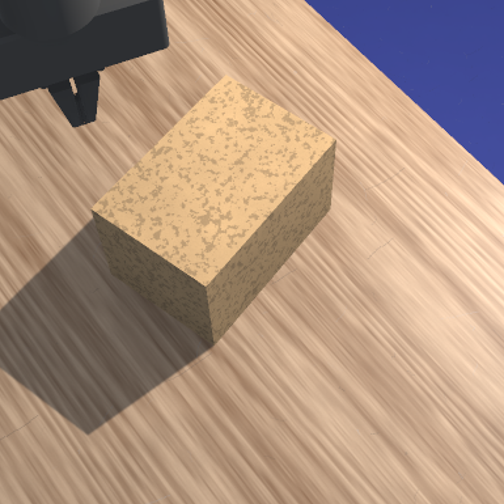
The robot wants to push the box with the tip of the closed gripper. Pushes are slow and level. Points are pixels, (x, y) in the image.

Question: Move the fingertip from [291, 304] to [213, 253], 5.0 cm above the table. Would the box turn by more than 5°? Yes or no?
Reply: Yes
